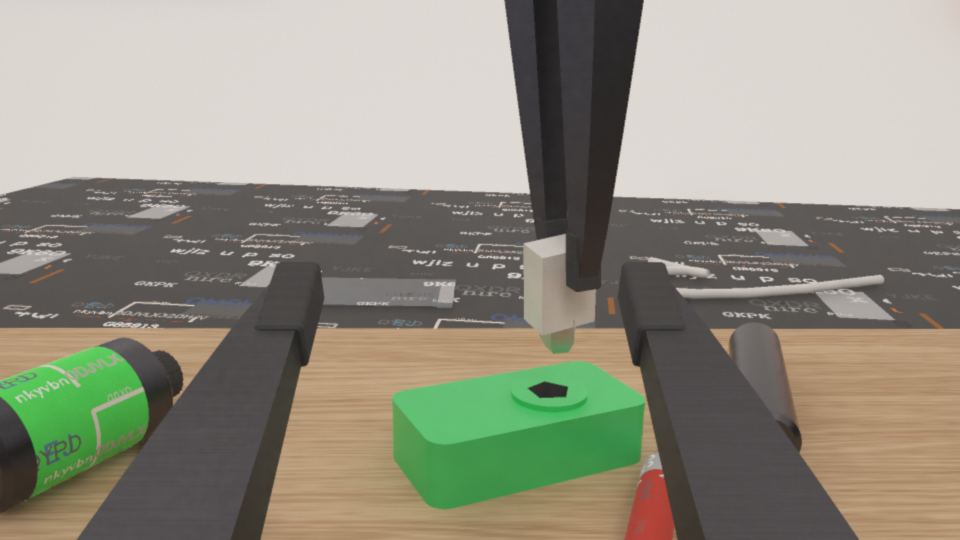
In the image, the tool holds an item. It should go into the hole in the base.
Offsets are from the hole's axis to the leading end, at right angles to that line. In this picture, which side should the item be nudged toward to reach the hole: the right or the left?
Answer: It should be nudged toward the left.
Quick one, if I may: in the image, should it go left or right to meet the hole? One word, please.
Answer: left
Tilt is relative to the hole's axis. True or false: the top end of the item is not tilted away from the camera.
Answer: True
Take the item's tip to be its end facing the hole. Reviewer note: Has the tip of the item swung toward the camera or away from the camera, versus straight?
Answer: The tip has swung 11.2° away from the camera.
